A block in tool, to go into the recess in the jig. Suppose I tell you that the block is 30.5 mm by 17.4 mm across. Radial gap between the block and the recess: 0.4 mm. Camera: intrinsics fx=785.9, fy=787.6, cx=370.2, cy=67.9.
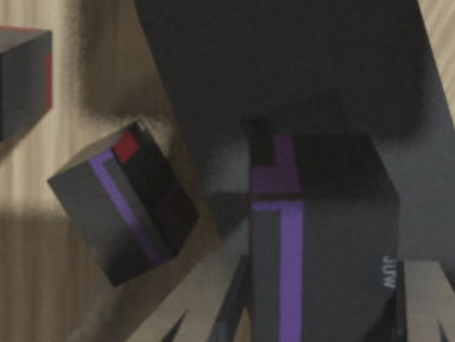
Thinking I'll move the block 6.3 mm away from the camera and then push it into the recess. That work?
No. Swing the block's tail end 10° left, pivoting on its leading end. Roll it 19° counterclockwise, as seen from its tail end. Then make that move, and slide it straight in.
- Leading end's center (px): (308,229)
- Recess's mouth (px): (316,182)
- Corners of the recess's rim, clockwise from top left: (247,121), (336,96), (383,240), (297,264)
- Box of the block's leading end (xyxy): [250, 133, 368, 323]
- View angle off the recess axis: 22°
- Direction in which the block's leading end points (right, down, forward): [-0.16, -0.23, 0.96]
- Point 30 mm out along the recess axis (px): (300,251)
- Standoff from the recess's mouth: 35.2 mm
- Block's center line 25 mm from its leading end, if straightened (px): (288,317)
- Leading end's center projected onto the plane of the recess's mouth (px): (325,152)
